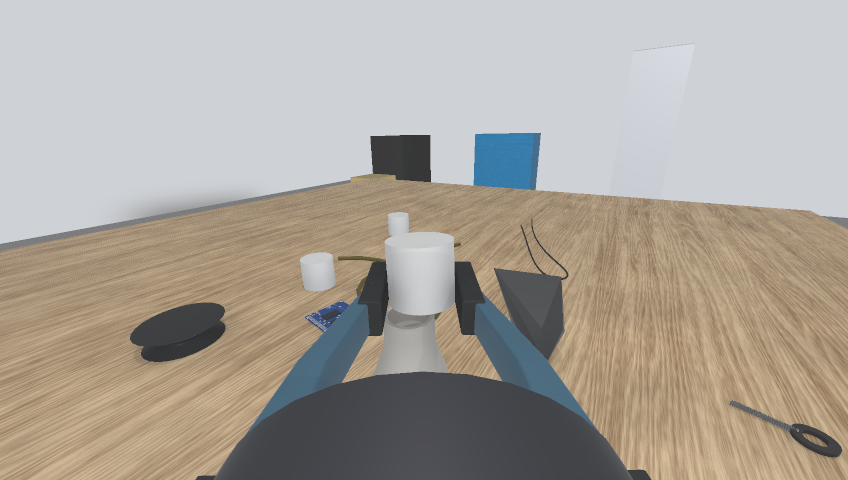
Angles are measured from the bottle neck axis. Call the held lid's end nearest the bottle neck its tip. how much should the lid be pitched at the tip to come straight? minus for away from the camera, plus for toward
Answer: -5.2°

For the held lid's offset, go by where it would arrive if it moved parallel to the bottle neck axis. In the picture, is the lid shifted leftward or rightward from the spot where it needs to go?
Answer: It's shifted rightward.

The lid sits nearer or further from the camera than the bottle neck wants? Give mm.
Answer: Nearer, 8.2 mm.

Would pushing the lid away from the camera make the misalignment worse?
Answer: No
